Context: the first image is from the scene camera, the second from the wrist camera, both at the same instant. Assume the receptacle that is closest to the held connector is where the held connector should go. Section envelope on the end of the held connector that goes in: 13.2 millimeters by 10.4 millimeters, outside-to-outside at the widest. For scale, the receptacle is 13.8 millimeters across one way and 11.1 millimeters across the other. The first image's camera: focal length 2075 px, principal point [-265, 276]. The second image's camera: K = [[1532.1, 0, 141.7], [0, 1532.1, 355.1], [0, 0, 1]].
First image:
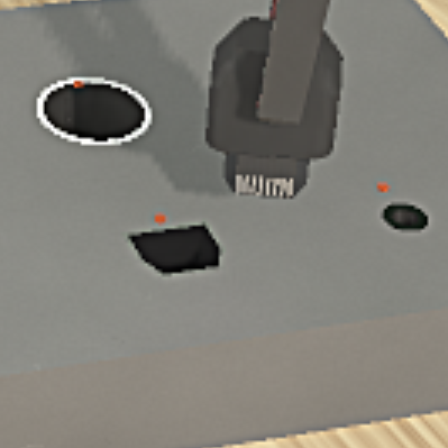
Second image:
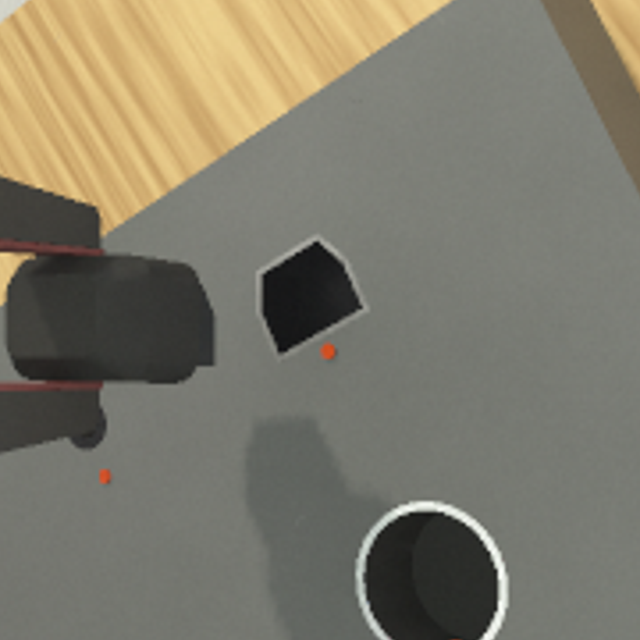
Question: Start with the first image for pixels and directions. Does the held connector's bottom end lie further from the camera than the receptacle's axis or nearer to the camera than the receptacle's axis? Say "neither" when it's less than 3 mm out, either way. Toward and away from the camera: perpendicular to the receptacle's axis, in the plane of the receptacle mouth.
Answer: Further
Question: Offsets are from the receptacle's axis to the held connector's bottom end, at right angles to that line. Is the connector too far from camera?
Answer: Yes
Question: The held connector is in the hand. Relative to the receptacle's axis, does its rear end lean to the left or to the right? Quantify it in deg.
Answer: Left, 4.5 degrees
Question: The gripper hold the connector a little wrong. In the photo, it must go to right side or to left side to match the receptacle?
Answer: Left side
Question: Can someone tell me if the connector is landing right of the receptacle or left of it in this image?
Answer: It's landing right of it.
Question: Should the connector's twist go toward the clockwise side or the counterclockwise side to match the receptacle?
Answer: counterclockwise
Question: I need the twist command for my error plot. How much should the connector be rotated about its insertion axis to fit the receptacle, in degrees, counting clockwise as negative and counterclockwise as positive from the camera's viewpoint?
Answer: 26.9°
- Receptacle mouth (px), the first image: [178, 250]
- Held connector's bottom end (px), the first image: [265, 177]
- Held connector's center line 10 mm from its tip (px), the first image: [270, 127]
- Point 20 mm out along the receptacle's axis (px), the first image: [196, 153]
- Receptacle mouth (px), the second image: [304, 294]
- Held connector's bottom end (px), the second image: [171, 325]
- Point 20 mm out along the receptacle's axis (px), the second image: [222, 288]
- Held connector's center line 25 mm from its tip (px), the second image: [61, 317]
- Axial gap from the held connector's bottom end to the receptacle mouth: 14.1 mm
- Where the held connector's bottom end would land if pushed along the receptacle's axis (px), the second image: [230, 327]
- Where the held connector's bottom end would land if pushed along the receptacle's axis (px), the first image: [251, 245]
